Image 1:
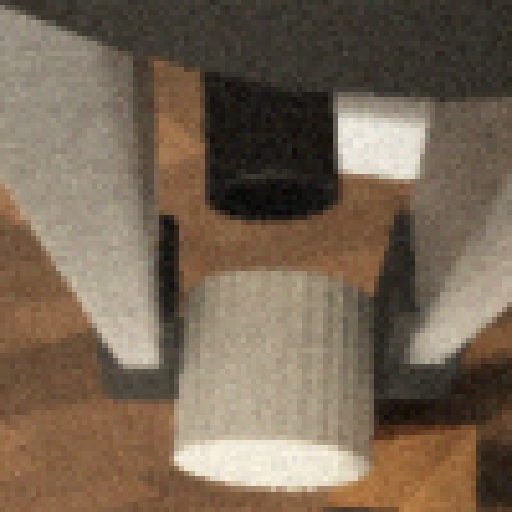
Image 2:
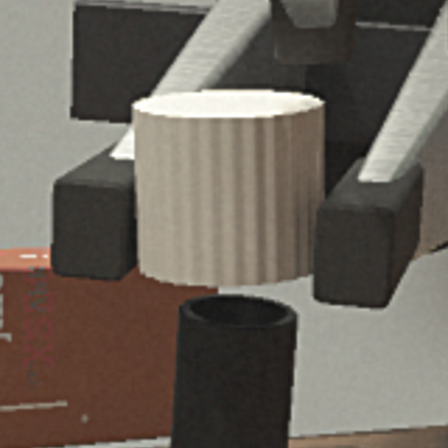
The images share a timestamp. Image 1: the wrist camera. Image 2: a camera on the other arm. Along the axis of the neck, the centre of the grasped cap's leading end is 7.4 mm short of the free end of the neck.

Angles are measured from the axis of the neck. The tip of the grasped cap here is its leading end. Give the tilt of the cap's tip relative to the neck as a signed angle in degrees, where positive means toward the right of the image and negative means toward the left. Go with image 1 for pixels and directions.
+5.1°
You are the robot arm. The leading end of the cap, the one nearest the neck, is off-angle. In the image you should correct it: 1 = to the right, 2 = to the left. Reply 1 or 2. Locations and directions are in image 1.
2
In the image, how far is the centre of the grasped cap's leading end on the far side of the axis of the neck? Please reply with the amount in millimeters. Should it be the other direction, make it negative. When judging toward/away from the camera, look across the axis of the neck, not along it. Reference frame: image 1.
9
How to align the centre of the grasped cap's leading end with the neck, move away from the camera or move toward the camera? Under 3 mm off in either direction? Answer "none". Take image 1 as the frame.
Toward
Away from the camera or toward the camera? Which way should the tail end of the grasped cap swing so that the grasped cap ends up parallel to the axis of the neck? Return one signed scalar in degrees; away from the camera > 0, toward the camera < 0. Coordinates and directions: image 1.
1.1
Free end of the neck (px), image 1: (274, 200)
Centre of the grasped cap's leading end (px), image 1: (280, 302)
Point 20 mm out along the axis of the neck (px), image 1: (283, 402)
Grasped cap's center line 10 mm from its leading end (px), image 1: (275, 400)
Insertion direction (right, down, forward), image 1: [-0.02, -0.99, 0.15]
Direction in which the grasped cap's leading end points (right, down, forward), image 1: [0.07, -0.99, 0.16]
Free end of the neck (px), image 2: (238, 310)
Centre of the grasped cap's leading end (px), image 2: (231, 264)
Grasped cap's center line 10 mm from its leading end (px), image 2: (229, 167)
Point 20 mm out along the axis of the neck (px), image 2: (251, 127)
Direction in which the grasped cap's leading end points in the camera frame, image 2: [0.02, 0.97, 0.24]
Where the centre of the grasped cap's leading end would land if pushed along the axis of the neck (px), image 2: (226, 333)
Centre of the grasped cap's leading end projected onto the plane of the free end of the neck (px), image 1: (277, 232)
